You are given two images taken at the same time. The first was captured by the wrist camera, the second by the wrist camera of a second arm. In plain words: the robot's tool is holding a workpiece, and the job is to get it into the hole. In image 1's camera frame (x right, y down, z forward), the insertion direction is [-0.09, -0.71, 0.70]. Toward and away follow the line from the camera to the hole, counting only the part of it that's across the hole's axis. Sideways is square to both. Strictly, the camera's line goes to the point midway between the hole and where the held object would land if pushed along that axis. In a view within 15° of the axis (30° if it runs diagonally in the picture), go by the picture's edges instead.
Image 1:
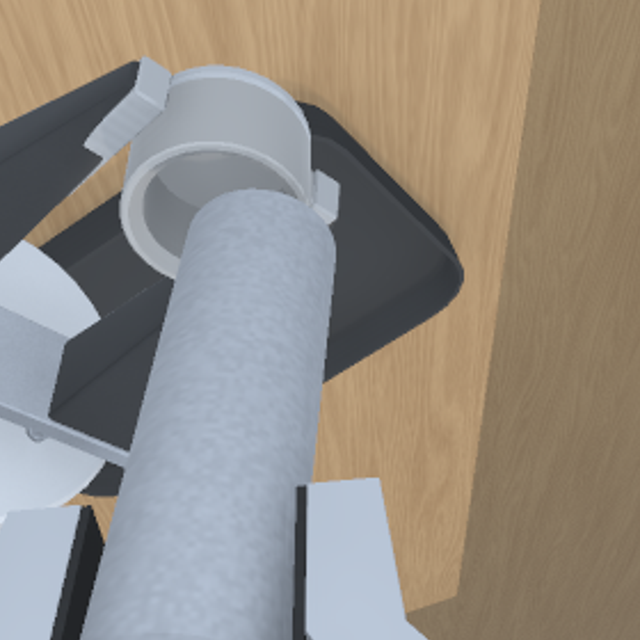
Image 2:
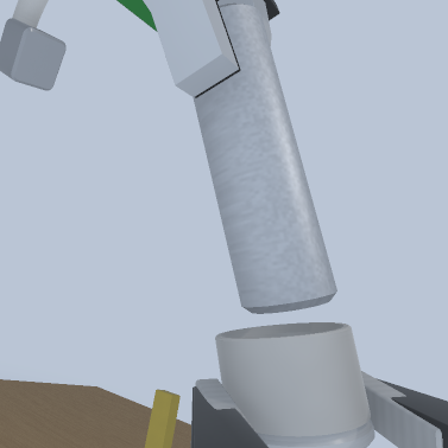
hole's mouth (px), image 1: [217, 221]
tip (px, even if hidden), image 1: [263, 241]
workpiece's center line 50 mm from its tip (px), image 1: [218, 485]
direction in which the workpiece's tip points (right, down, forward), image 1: [0.00, -0.69, 0.72]
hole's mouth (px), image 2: [279, 330]
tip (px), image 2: [289, 306]
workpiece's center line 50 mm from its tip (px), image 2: [243, 125]
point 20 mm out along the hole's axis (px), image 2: [264, 247]
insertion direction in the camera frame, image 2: [0.11, 0.97, -0.22]
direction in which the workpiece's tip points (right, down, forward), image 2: [0.19, 0.97, -0.17]
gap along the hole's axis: 5.0 mm
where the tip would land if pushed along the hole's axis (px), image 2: [293, 326]
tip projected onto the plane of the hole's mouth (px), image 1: [264, 221]
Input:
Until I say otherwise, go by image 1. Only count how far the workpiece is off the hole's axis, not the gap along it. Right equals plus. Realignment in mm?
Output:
-7.5 mm
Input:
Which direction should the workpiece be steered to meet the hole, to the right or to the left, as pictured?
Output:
It should be steered to the left.
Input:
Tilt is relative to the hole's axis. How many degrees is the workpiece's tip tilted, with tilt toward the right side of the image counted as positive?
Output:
5°
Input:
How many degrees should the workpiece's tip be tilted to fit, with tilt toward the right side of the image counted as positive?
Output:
-5°
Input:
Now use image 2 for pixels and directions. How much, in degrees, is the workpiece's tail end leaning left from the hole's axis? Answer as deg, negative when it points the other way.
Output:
3
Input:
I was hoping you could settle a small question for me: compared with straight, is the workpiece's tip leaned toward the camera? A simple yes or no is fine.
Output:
No
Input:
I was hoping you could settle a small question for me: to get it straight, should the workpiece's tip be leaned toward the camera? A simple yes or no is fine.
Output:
Yes
